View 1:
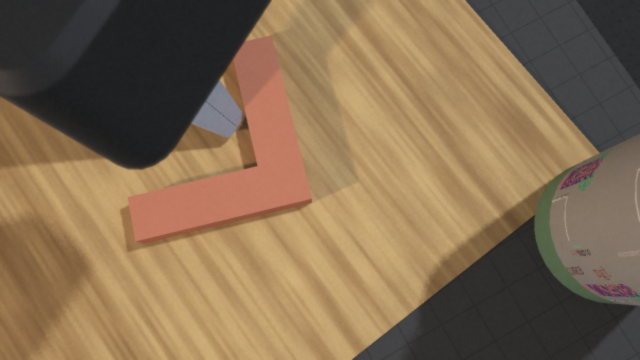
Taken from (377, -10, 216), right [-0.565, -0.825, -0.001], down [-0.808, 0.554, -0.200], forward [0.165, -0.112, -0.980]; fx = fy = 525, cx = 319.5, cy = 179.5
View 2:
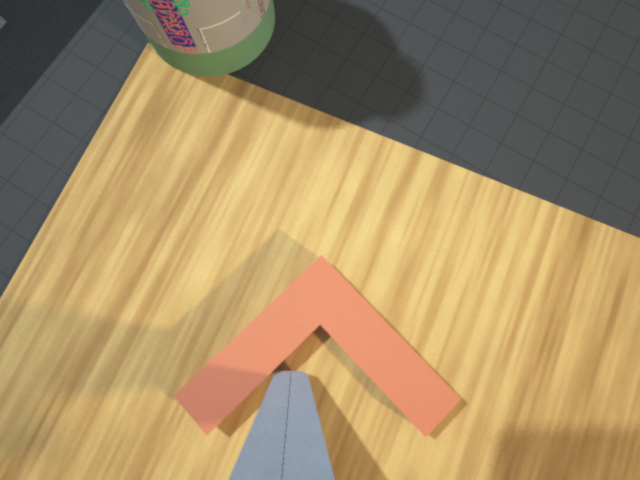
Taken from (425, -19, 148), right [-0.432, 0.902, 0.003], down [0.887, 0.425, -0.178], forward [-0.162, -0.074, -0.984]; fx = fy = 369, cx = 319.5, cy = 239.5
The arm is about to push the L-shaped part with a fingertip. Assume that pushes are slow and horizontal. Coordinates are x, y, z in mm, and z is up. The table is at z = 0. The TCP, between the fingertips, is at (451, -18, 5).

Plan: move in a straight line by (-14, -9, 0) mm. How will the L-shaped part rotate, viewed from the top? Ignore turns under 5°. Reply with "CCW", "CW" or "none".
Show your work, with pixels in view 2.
The push goes from (291, 374) to (286, 330).
In view 2, it goes mostly up.
The center of mass is at (318, 348).
The push's line passes left of the center of mass.
Pushing up, left of the center of mass, turns it clockwise.
Answer: CW

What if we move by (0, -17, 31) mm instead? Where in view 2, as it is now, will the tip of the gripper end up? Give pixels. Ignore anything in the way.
(230, 367)
